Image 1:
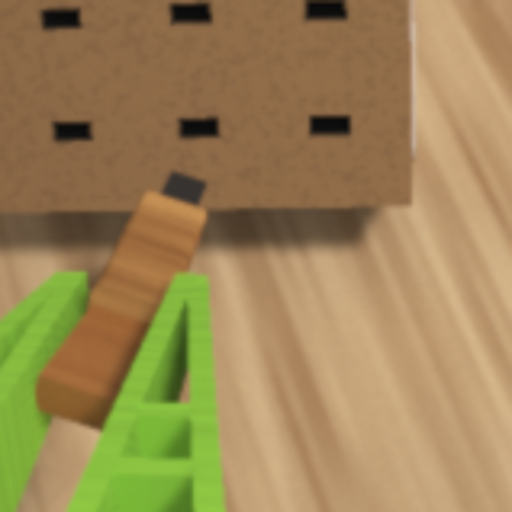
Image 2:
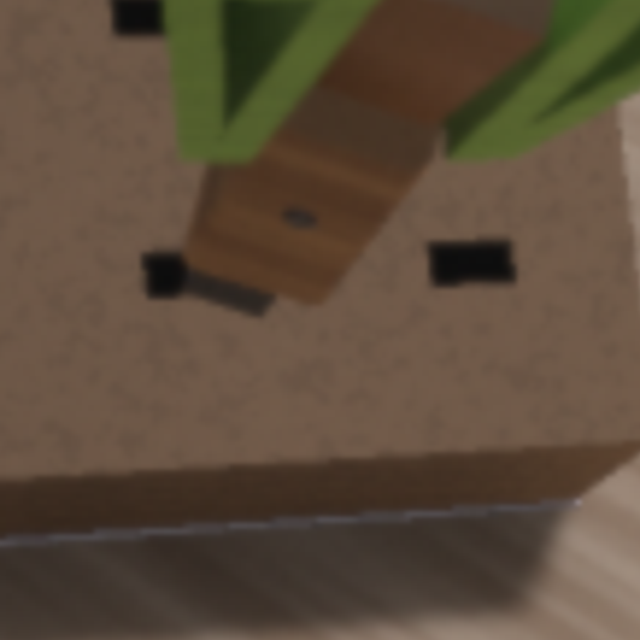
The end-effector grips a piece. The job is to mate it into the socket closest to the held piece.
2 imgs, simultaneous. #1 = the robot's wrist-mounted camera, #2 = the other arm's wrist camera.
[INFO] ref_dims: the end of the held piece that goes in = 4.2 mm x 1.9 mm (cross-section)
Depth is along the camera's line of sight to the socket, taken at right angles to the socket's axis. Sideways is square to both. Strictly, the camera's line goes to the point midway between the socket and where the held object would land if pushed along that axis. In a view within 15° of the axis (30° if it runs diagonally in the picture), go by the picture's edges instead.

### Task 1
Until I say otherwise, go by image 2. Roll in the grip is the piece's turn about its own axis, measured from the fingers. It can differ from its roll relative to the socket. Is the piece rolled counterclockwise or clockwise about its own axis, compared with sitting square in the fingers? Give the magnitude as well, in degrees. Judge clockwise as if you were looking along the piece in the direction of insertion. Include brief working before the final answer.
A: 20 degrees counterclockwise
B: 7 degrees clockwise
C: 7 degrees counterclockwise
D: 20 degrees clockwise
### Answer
Across its tip, its midline runs from (185, 276) to (265, 303)
Square in the fingers, that would run from (184, 290) to (266, 289)
So it's rolled about 20° clockwise
Answer: D

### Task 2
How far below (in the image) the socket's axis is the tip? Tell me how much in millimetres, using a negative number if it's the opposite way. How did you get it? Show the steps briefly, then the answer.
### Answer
Tip at (225, 290), socket at (189, 273)
Gap along the axis ≈ 9.7 mm
Pushed straight in, it lands at (196, 334)
Its miss has a component of 60.4 px down in the image
Scale that way ≈ 18.29 px/mm
Offset = 60.4 / 18.29 = 3.3 mm
Answer: 3.3

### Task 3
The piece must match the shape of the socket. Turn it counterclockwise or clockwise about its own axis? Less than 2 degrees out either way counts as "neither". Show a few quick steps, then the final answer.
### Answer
Across its tip, its midline runs from (185, 276) to (265, 303)
Matched to the socket, that would run from (184, 291) to (266, 288)
So it's rolled about 21° clockwise
Answer: Counterclockwise
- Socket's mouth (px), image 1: (198, 128)
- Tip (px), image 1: (187, 183)
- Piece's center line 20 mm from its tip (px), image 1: (154, 255)
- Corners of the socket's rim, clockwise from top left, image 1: (179, 119), (217, 118), (218, 136), (180, 137)
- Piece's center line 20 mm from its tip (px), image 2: (296, 180)
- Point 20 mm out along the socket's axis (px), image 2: (251, 168)
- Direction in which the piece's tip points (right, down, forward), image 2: [-0.35, 0.06, 0.93]
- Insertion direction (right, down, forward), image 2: [-0.35, 0.06, 0.93]
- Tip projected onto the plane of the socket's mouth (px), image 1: (200, 154)

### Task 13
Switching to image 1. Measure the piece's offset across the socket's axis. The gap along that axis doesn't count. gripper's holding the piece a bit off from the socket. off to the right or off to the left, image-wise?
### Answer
to the right

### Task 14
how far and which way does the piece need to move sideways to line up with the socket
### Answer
1.6 mm left

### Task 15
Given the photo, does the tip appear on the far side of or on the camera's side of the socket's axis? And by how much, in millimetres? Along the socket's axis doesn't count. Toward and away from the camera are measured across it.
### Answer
2.9 mm to the far side

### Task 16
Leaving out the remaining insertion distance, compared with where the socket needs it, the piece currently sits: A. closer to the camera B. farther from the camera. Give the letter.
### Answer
B

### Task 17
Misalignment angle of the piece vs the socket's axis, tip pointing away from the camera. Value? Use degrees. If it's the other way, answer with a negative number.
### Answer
0
